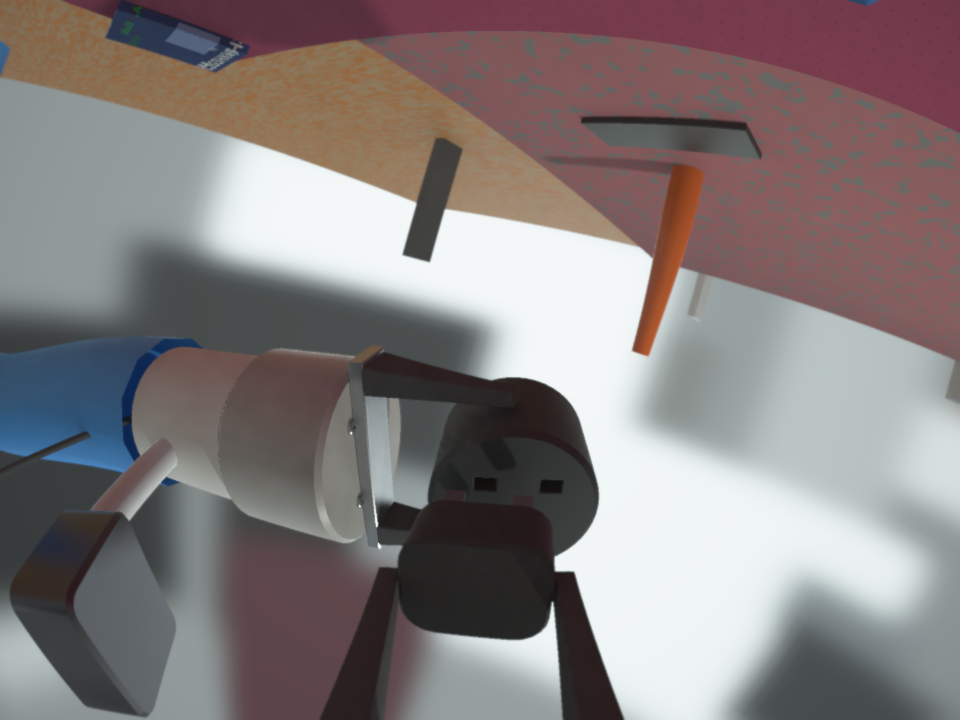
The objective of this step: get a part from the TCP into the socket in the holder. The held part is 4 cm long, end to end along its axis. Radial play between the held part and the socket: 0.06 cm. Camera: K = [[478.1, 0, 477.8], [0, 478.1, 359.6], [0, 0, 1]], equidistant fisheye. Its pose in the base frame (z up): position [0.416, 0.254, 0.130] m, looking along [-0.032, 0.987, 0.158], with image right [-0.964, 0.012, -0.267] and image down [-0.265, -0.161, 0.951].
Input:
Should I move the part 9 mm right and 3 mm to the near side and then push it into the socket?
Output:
No. Swing the part's rear end 3° right and 9° to the far side, pivoting on its leading end. Then make that move, and guide it straight in.

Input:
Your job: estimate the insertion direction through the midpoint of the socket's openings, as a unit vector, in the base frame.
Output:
[0.00, 0.98, -0.18]

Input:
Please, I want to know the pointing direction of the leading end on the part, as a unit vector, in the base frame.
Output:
[-0.09, 0.99, -0.04]

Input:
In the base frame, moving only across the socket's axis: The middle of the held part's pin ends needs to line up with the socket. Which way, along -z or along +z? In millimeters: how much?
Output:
5 mm -z

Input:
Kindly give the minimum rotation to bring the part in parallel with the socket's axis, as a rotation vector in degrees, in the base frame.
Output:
[-8, -1, -5]
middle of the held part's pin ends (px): (488,522)
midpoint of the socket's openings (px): (516,508)
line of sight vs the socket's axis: 37°
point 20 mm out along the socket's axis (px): (516,546)
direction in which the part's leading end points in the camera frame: [0.11, -0.18, 0.98]
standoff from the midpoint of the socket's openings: 5 mm
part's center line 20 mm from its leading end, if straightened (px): (485,563)
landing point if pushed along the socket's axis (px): (489,513)
